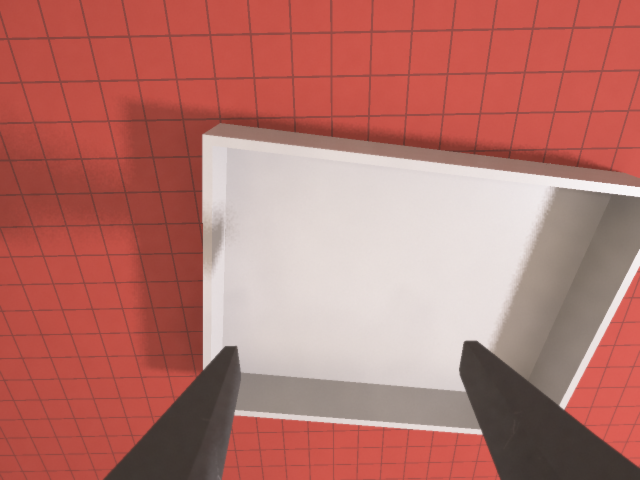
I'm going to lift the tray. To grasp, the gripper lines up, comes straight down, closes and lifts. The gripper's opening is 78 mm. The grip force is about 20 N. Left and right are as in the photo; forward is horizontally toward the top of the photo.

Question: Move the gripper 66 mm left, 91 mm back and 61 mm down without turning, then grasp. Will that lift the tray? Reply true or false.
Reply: false

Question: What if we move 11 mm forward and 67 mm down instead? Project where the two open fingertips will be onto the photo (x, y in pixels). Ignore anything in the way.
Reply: (261, 248) and (418, 245)

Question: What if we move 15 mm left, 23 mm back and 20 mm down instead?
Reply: (217, 369) and (402, 365)
